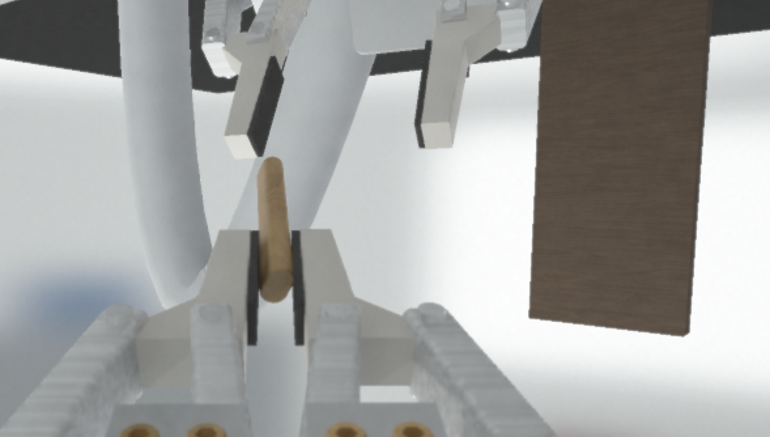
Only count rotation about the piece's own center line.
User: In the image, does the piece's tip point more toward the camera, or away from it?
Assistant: away
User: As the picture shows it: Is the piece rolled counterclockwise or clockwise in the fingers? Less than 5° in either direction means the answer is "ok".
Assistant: clockwise
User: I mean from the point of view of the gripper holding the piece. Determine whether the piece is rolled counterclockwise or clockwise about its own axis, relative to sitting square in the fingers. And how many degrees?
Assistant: clockwise, 23.3°
